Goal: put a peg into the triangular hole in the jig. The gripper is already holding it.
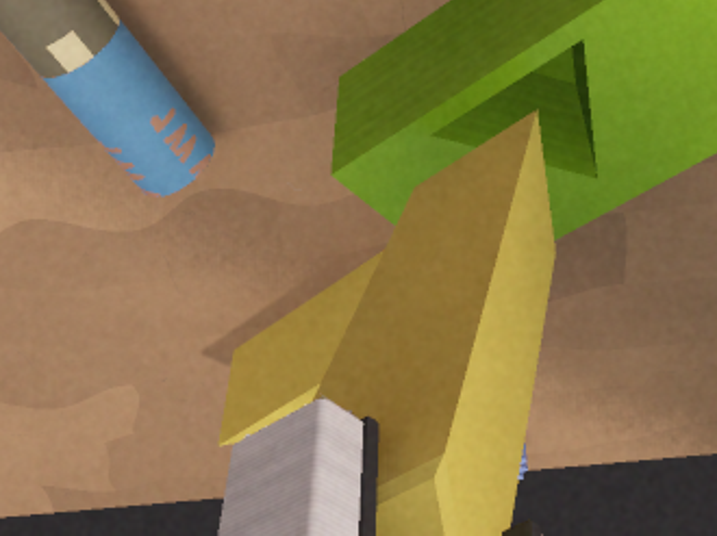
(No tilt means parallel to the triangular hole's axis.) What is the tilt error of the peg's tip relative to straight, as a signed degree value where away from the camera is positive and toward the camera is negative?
+19°
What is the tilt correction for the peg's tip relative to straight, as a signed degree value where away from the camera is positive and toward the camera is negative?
-19°
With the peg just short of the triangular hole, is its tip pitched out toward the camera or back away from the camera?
Back away from the camera
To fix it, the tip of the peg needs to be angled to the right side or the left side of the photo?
It needs to be angled to the left side.
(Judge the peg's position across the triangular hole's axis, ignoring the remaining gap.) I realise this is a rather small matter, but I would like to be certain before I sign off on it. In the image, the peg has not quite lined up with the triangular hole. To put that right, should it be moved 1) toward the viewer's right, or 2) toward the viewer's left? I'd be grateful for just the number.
1
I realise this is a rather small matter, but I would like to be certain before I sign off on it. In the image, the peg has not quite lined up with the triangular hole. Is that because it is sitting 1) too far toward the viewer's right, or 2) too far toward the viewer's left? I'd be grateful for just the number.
2
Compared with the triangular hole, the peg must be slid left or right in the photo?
Right
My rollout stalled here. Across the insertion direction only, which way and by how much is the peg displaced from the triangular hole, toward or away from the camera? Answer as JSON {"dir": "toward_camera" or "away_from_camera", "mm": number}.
{"dir": "away_from_camera", "mm": 5.5}
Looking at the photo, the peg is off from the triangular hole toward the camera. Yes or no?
No
